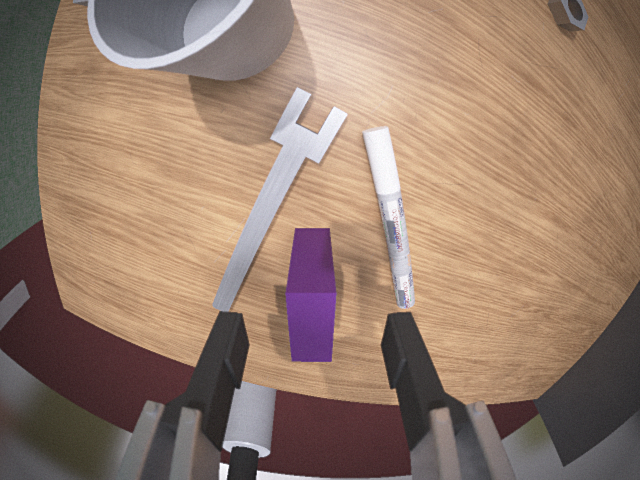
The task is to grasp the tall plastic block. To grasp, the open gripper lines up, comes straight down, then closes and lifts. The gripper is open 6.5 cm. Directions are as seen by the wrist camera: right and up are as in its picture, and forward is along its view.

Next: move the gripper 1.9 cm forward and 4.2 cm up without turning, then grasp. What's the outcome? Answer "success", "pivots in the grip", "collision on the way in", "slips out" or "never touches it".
never touches it

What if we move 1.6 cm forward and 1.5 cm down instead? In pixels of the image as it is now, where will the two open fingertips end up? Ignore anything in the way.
[255, 346] and [375, 347]

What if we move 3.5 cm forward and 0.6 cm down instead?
[261, 320] and [370, 320]

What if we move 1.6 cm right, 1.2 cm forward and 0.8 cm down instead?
[284, 337] and [407, 334]

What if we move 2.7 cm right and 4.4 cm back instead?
[296, 376] and [483, 360]

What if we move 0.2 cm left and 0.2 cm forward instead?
[242, 327] and [378, 328]

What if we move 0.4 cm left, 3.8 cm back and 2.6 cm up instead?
[203, 290] and [402, 292]

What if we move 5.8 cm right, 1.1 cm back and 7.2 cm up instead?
[374, 169] and [500, 180]

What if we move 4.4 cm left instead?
[167, 322] and [291, 330]
